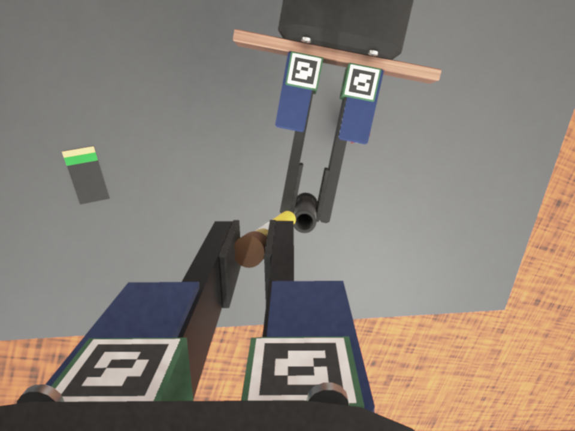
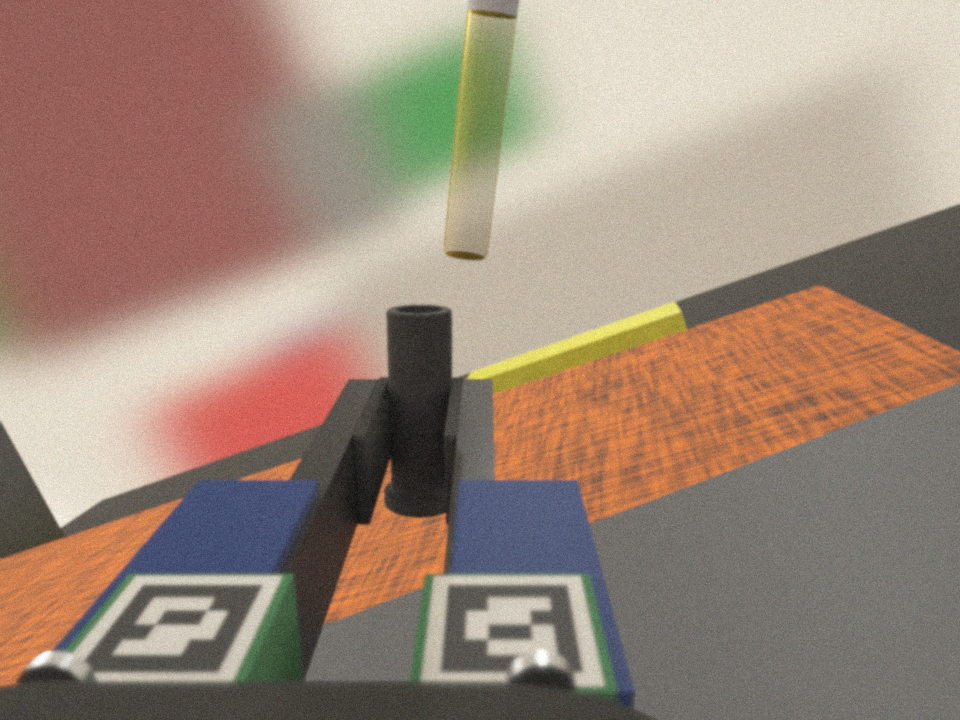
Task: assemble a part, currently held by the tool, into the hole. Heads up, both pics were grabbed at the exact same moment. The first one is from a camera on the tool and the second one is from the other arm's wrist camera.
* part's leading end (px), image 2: (465, 255)
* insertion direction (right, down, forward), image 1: [0.05, -0.25, 0.97]
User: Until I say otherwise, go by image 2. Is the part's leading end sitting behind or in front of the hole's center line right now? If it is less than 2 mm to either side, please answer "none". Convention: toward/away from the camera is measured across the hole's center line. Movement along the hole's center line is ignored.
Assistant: in front
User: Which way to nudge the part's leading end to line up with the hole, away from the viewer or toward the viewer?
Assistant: away
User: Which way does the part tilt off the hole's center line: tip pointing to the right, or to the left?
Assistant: left
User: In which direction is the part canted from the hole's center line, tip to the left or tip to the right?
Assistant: left
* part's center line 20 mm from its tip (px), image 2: (477, 143)
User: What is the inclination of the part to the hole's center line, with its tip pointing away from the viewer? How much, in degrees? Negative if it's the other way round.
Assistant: 7
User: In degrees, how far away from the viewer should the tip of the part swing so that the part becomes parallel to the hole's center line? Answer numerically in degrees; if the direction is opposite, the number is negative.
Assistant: -7
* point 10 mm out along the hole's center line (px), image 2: (418, 257)
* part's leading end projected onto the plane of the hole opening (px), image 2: (465, 311)
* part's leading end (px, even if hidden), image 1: (287, 219)
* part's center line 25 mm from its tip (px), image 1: (279, 225)
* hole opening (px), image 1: (304, 221)
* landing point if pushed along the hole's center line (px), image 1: (288, 213)
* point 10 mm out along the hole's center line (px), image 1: (304, 227)
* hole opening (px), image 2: (419, 309)
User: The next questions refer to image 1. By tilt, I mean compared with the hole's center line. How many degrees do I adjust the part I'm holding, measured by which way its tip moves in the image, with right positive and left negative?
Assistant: -5°
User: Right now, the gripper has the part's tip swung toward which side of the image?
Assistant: Right
